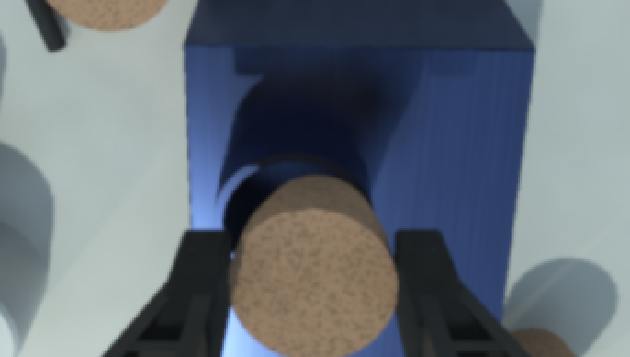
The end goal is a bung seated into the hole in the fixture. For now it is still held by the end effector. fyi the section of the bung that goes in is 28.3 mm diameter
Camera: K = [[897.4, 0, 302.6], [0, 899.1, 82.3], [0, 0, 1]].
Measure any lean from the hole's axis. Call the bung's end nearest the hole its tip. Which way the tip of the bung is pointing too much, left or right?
It points too much to the right.
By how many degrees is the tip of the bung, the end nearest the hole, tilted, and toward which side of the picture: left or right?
3° to the right
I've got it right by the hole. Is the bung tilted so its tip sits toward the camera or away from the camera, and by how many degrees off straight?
Tip away from the camera, 7°
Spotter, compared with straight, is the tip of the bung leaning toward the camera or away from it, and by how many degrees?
Away from the camera, 7°
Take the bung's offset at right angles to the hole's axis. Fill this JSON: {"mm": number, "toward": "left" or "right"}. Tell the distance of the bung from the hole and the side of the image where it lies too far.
{"mm": 4.8, "toward": "right"}
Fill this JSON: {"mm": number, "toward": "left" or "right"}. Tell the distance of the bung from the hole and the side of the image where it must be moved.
{"mm": 4.8, "toward": "left"}
